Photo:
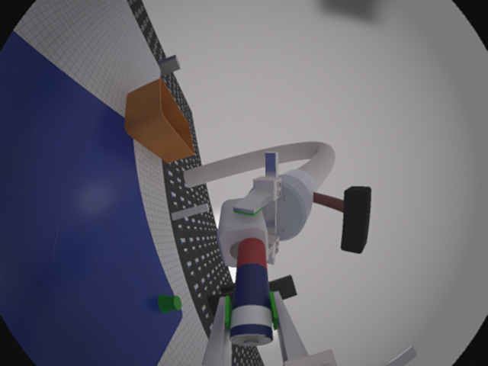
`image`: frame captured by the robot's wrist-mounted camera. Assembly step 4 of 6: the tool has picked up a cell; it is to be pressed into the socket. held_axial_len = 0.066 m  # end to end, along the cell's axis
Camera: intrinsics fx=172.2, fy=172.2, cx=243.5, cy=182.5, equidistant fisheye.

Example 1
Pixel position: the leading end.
x=251, y=247
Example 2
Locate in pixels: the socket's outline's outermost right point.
x=256, y=251
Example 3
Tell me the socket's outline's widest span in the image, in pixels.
27 px
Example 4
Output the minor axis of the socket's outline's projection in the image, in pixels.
19 px
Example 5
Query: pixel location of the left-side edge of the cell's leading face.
x=238, y=248
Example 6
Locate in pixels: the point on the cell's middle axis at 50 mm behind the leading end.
x=251, y=313
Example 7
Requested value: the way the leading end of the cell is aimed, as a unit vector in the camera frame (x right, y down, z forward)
[0.03, -0.34, 0.94]
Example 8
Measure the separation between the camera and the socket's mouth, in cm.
12.3 cm
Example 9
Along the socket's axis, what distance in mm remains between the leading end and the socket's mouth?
1.1 mm
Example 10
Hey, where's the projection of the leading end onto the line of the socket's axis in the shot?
x=242, y=253
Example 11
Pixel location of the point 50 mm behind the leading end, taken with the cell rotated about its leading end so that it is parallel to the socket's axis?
x=259, y=312
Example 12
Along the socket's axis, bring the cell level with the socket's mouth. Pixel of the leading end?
x=251, y=246
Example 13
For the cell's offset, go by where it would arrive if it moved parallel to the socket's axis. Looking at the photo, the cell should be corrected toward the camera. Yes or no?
No
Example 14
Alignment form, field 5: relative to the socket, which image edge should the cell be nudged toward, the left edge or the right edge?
Left edge
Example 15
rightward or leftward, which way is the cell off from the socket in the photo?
rightward
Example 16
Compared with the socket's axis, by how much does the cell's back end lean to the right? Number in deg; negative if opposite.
-4
